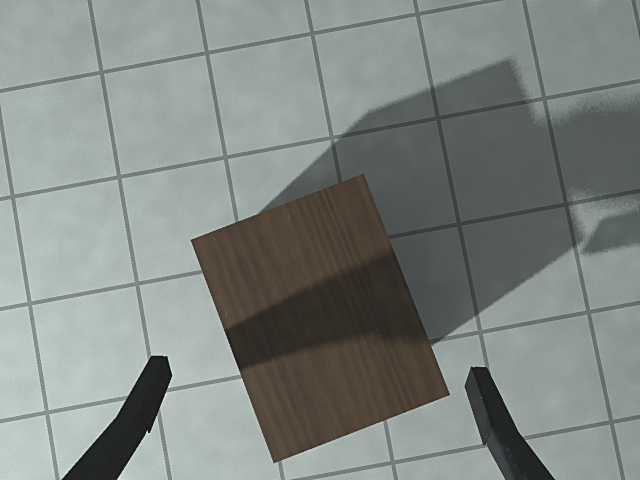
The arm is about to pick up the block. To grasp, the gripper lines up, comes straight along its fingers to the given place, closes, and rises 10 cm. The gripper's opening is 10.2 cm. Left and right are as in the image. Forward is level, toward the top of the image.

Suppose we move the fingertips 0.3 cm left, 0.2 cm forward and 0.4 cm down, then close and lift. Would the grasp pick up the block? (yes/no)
yes

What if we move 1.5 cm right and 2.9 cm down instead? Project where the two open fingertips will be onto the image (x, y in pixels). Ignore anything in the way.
[231, 347] and [477, 355]

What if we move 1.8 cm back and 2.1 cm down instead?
[188, 397] and [449, 407]

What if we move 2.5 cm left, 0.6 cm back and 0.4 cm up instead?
[89, 386] and [395, 396]

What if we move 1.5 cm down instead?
[184, 355] and [453, 364]

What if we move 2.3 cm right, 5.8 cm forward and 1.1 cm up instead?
[231, 194] and [550, 204]
